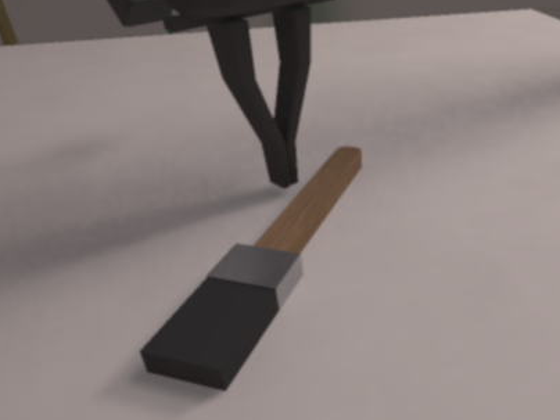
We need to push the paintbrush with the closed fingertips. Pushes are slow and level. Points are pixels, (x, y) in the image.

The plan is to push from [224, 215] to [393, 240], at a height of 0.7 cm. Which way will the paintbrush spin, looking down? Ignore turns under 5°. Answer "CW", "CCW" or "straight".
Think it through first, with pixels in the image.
In the image, it goes mostly right.
The center of mass is at [279, 247].
The push's line passes above the center of mass.
Pushing right, above the center of mass, turns it clockwise.
Answer: CW
